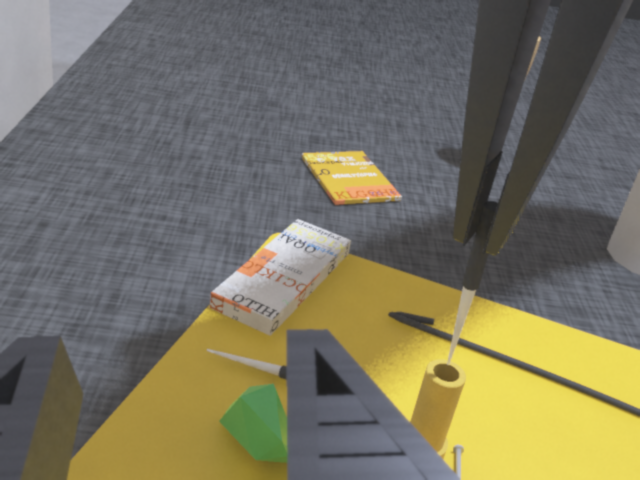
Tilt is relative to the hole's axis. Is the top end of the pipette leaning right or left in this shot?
Left.

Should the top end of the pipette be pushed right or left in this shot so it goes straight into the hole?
Right.

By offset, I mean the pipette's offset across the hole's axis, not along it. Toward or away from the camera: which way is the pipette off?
Toward the camera

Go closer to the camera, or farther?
Farther.

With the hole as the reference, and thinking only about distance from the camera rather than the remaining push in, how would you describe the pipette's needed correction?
Further from the camera
